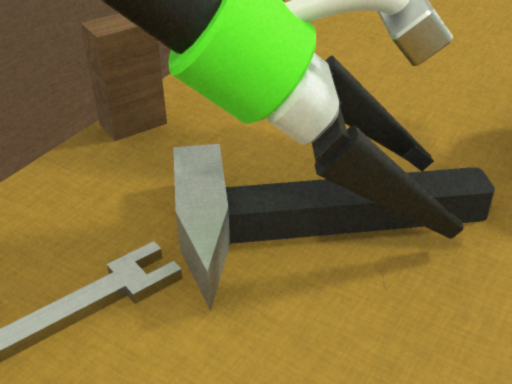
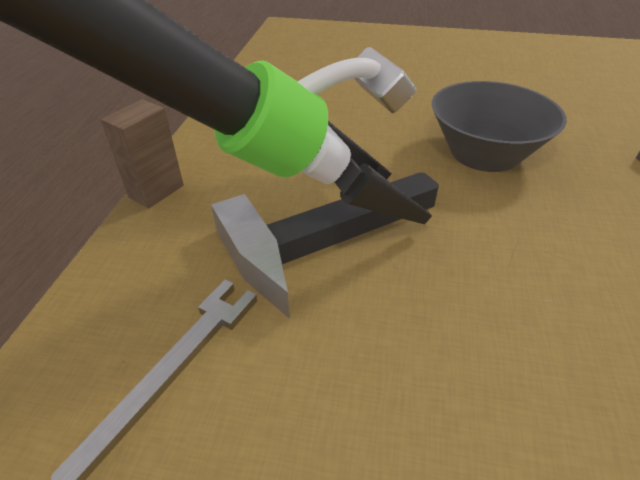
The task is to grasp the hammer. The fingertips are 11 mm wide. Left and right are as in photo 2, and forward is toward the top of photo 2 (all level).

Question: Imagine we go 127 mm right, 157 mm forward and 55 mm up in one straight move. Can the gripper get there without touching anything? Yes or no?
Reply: No
